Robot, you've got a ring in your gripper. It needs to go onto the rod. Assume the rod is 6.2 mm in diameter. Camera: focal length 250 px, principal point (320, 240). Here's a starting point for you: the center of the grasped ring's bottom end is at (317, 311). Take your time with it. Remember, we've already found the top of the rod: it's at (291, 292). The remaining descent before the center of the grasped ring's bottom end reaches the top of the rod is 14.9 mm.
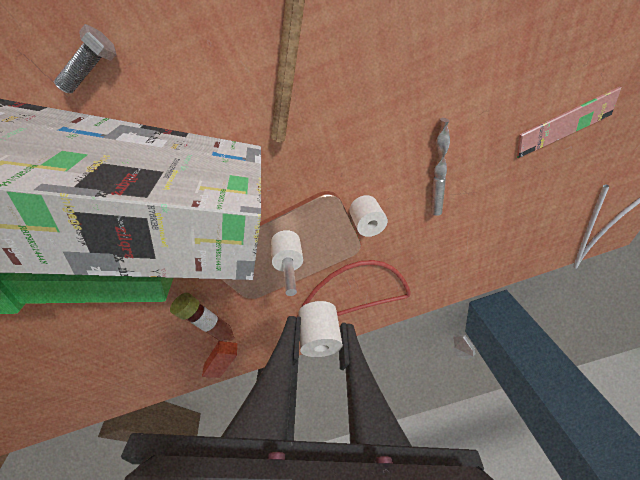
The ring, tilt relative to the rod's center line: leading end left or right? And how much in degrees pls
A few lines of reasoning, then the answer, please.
Leading end at (317, 311)
10 mm back along its center line: (319, 329)
If it were straight, that would be at (320, 328)
The difference has a component of 1.3 px left
At about 2.04 px/mm, that's 1.3 / 2.04 = 0.6 mm
Its back end leans asin(0.6 / 10) = 3° that way, so its leading end points right
Answer: 3° right

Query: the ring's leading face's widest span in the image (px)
38

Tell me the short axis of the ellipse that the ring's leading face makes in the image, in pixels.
19

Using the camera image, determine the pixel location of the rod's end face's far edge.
(291, 295)

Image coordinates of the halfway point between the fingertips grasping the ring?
(320, 322)

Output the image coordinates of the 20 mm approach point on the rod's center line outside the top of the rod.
(294, 324)

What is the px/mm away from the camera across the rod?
1.1

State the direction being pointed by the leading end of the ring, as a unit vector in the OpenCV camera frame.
[-0.11, -0.69, 0.71]

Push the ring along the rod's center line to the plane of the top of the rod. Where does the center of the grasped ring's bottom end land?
(312, 288)

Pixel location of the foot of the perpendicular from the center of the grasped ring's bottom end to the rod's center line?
(293, 315)
